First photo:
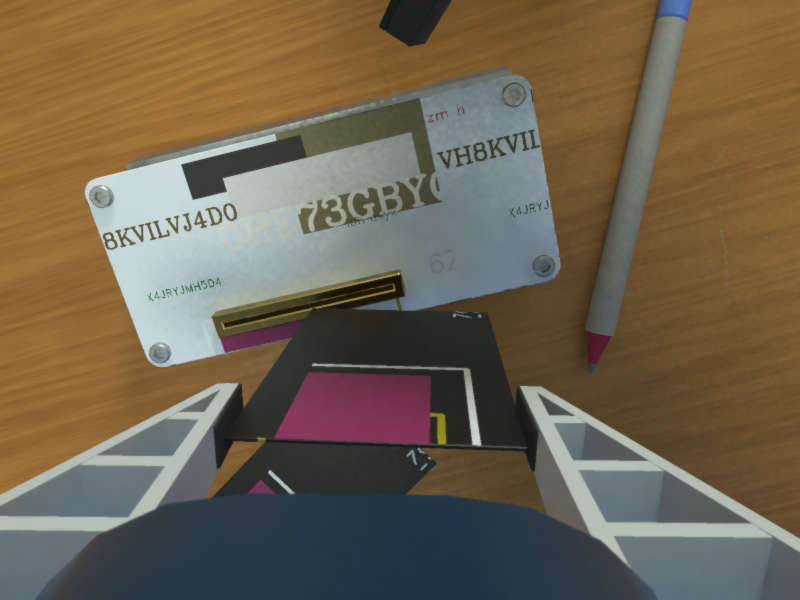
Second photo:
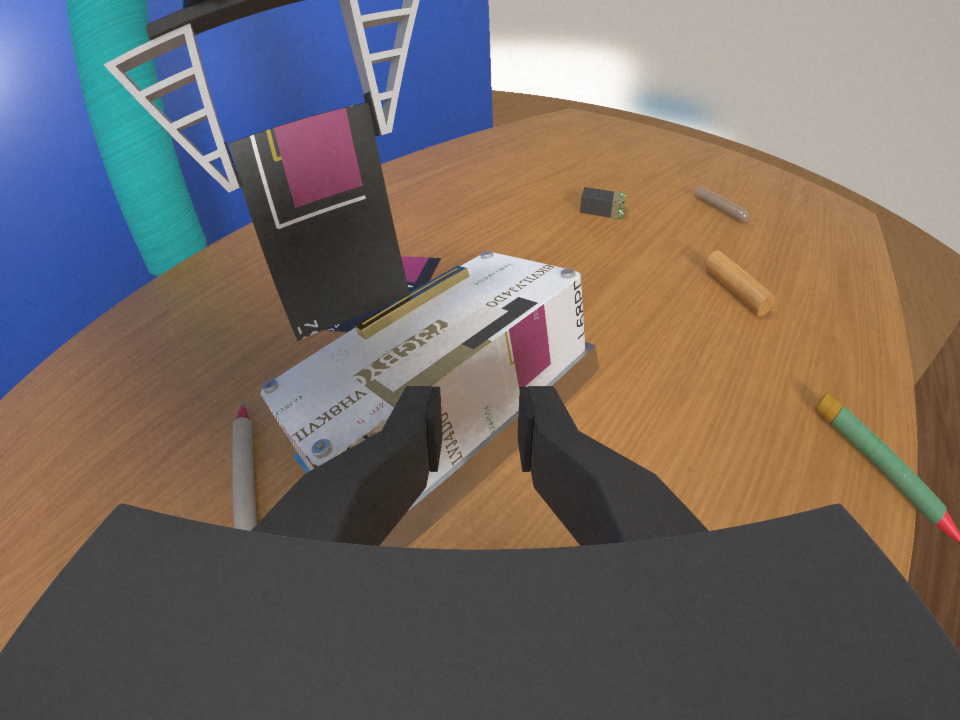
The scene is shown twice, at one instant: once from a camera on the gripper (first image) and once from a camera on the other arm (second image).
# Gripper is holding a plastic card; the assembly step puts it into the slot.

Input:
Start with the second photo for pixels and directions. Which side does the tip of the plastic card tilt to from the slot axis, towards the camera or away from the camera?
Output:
away
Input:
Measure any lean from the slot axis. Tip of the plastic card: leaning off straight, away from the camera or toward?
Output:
Away
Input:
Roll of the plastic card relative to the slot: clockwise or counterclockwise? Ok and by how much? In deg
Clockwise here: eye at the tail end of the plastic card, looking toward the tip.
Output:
clockwise, 14°
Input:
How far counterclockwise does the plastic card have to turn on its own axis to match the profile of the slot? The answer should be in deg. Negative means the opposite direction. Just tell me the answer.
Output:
14
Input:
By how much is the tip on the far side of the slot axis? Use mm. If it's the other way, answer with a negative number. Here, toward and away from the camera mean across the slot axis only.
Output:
-4.5
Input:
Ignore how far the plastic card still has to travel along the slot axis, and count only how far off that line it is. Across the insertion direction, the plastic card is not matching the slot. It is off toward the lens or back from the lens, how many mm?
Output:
Toward the lens, 4.5 mm.
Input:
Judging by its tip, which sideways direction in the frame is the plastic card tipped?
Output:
Left
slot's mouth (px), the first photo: (307, 306)
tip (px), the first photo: (399, 311)
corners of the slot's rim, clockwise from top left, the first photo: (225, 323), (390, 285), (391, 290), (226, 327)
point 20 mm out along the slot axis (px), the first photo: (297, 328)
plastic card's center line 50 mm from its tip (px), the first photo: (388, 370)
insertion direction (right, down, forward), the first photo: [0.00, -0.29, 0.96]
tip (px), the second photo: (354, 316)
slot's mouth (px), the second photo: (413, 294)
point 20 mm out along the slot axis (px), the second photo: (401, 254)
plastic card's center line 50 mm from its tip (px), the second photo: (321, 208)
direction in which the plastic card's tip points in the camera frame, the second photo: [0.13, 0.79, 0.60]
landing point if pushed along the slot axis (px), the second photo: (355, 319)
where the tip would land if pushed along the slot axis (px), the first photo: (399, 310)
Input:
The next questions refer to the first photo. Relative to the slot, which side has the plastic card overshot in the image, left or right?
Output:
Right
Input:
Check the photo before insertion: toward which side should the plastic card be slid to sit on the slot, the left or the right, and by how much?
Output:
The left, 27.9 mm
